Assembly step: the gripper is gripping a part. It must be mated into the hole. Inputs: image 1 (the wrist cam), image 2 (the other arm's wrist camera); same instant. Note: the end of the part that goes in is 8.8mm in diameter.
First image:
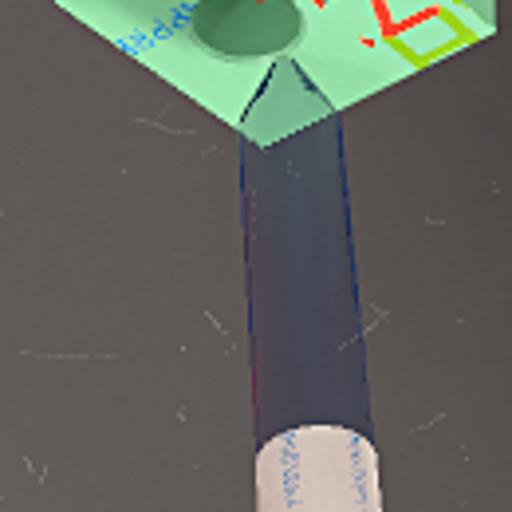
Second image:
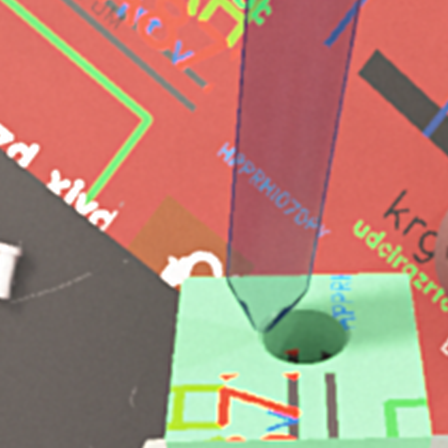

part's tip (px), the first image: (284,66)
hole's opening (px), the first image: (246,26)
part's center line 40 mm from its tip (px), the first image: (313,427)
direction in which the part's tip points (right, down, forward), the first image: [-0.06, -0.84, 0.54]
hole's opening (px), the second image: (304,333)
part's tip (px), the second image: (262,325)
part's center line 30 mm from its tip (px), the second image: (291,95)
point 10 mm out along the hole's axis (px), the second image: (303,259)
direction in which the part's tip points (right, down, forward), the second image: [-0.11, 0.51, 0.85]
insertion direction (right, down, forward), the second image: [0.01, 0.66, 0.75]
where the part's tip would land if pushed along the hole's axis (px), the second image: (262,336)
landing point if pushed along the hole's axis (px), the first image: (284,51)

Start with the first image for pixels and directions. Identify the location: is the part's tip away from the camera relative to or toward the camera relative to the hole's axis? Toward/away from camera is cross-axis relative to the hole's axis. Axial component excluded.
away

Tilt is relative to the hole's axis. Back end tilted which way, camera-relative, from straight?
Toward the camera.

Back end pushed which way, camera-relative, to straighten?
Away from the camera.

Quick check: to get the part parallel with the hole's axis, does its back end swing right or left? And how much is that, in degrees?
left, 3°

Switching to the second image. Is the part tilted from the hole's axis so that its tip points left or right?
left

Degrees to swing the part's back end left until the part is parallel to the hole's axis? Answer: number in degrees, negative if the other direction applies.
7
